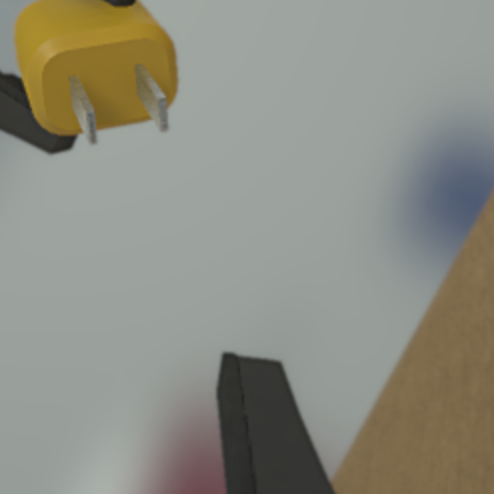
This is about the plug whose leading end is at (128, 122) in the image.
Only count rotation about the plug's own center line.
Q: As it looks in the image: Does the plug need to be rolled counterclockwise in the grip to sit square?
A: no
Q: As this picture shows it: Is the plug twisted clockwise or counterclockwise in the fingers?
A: counterclockwise
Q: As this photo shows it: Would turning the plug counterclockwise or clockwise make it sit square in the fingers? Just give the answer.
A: clockwise
